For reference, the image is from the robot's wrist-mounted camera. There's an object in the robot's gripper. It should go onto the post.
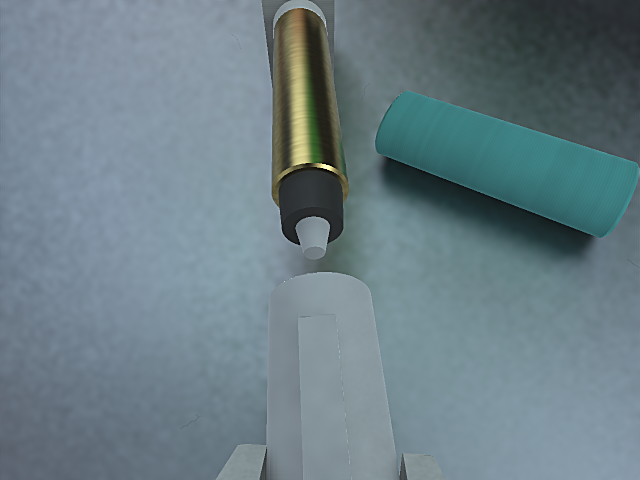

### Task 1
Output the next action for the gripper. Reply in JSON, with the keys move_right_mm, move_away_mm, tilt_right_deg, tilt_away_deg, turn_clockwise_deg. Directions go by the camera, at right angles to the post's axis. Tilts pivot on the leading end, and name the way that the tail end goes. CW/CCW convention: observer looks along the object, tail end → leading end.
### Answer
{"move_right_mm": -0.4, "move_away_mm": 0.3, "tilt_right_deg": 0, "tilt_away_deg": 0, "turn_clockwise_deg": 0}
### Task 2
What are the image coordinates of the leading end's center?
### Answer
(319, 299)
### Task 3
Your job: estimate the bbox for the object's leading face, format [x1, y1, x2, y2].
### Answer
[268, 270, 370, 322]
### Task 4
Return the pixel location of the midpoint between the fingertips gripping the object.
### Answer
(334, 461)
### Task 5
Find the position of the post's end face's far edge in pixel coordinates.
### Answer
(314, 259)
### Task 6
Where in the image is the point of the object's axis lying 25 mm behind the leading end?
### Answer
(330, 450)
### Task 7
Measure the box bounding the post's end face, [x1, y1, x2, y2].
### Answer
[303, 246, 325, 259]
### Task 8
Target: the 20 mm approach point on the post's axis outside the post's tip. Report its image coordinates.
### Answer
(320, 349)
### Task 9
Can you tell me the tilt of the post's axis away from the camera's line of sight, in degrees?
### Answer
54°
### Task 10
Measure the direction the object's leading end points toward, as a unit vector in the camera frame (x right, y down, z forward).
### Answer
[-0.06, -0.79, 0.61]
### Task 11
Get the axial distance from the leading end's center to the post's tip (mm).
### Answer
10.6 mm
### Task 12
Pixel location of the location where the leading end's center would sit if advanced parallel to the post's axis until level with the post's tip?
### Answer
(316, 252)
